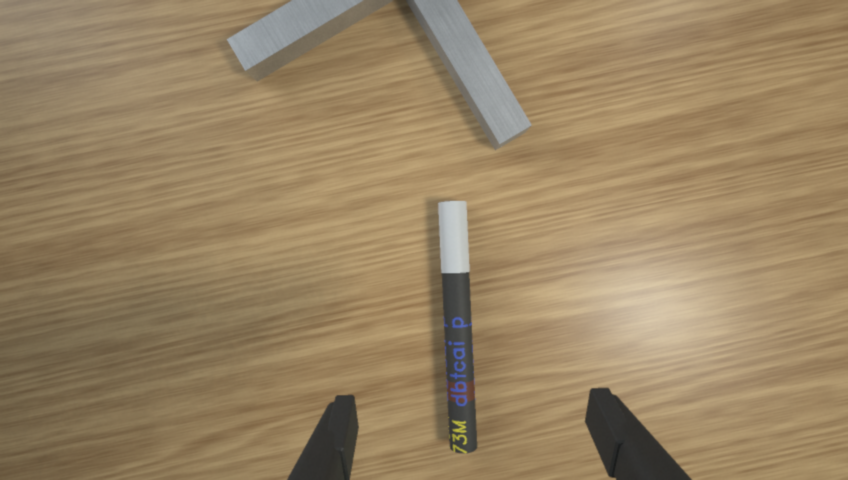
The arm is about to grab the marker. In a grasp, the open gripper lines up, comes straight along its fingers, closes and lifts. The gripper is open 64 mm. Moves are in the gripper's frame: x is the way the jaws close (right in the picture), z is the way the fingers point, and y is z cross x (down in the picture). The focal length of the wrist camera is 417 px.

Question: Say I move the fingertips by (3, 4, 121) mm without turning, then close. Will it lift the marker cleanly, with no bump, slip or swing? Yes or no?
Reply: No
